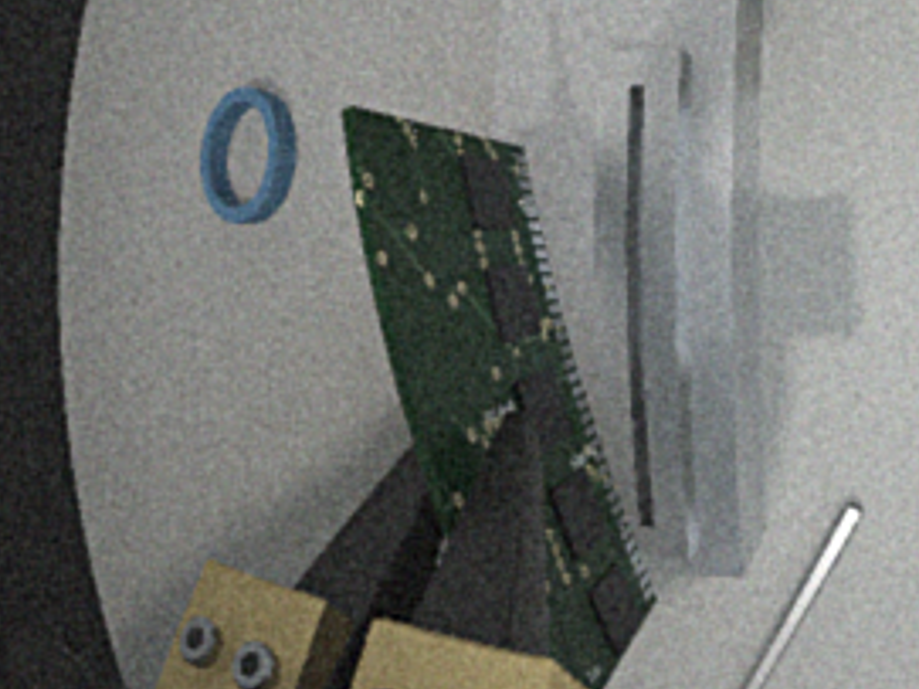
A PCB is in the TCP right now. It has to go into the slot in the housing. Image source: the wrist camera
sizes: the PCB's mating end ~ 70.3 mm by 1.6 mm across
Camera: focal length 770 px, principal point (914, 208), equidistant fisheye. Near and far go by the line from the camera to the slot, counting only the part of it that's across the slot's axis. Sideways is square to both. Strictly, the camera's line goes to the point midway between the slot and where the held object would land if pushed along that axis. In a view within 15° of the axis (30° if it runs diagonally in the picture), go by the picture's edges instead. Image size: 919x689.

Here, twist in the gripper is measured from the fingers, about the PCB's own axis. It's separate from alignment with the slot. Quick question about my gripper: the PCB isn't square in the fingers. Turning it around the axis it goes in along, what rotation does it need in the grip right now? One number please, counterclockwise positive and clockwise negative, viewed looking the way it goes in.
-15°
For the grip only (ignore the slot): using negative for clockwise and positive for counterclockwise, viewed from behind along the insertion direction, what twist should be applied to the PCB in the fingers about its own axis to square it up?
-15°
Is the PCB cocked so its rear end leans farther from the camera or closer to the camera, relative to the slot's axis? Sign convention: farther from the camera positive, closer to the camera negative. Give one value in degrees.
-2
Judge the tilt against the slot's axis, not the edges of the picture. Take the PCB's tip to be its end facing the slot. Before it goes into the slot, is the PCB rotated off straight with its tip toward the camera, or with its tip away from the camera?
It's rotated with its tip away from the camera.
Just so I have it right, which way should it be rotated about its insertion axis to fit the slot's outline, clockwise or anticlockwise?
Clockwise
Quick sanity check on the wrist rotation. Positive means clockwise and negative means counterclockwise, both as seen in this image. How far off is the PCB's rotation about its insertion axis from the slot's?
-15°
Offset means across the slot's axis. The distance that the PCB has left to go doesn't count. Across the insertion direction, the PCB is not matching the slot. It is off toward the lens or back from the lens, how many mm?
Back from the lens, 8 mm.
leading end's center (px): (577, 382)
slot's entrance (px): (634, 312)
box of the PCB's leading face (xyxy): [516, 155, 654, 592]
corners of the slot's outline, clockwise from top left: (629, 87), (645, 86), (654, 525), (639, 523)
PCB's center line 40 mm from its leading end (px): (431, 456)
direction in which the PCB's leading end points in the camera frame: [-0.04, 0.03, 1.00]
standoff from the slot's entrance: 12 mm
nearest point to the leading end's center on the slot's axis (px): (606, 320)
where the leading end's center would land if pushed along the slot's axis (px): (607, 369)
